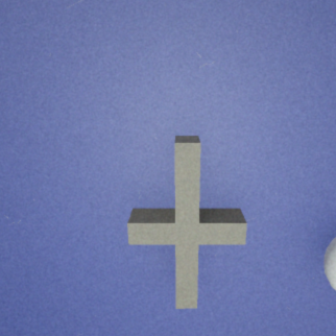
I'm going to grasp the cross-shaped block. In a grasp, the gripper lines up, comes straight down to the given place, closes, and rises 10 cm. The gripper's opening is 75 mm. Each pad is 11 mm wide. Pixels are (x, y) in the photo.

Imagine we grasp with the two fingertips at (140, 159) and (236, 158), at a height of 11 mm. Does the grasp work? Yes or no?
Yes
